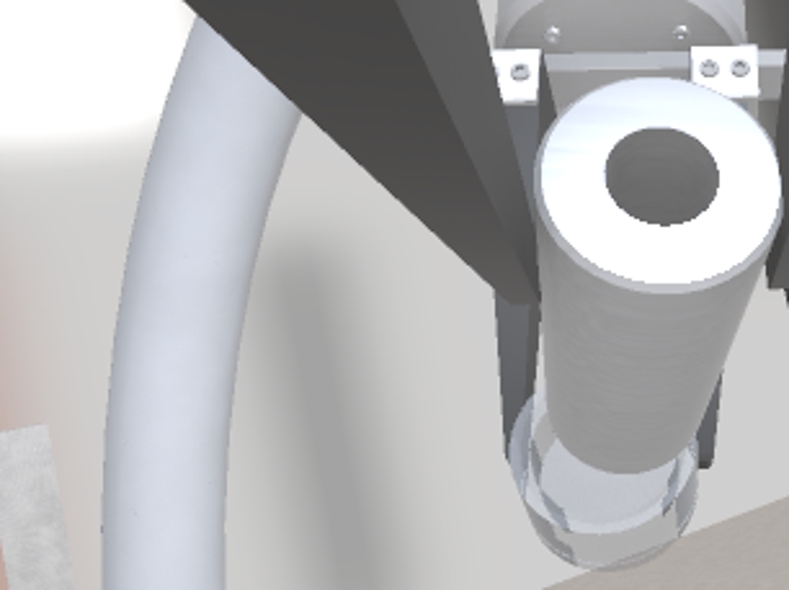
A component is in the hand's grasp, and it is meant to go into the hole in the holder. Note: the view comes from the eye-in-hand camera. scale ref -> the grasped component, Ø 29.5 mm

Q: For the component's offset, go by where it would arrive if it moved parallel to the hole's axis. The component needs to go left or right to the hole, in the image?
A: Left

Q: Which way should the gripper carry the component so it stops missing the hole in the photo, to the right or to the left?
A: It should carry it to the left.

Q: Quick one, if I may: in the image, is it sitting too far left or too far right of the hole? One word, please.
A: right

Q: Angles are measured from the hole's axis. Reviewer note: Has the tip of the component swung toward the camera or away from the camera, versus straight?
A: The tip has swung 10° away from the camera.

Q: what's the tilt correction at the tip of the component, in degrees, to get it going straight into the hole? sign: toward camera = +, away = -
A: +10°

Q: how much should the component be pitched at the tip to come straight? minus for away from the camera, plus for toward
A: +10°

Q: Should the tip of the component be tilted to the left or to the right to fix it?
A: The tip should be tilted to the right.

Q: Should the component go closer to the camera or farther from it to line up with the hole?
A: Farther

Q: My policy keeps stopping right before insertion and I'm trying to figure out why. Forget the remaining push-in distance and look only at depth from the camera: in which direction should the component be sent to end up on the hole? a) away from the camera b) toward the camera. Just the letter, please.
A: a

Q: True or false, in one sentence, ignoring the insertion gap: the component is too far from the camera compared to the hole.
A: False, it is not too far from the camera.
